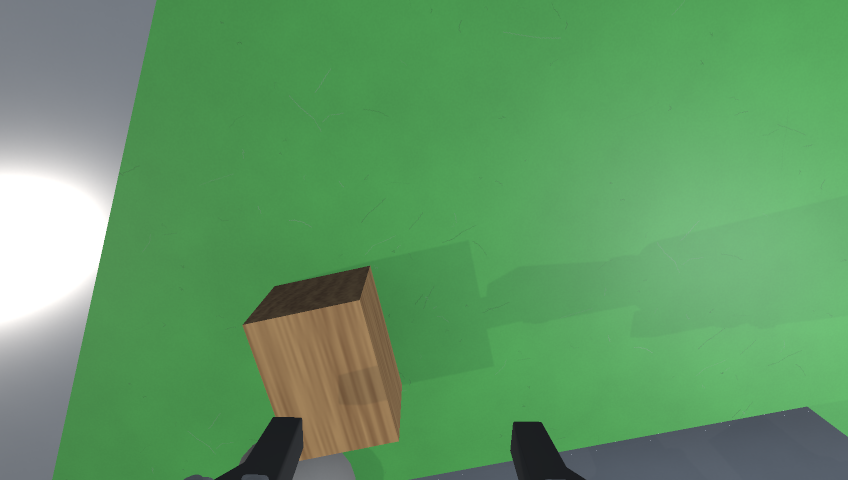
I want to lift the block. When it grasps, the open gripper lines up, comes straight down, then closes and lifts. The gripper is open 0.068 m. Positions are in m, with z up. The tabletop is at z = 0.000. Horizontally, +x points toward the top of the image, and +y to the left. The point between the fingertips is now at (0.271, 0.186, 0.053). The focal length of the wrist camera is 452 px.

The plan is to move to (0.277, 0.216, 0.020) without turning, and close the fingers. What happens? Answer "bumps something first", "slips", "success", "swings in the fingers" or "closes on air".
success

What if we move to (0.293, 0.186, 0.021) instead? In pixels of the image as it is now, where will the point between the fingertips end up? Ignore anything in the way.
(409, 327)

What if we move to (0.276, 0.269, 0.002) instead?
(215, 346)

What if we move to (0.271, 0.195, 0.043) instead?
(380, 415)

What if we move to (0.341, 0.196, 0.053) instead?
(369, 226)
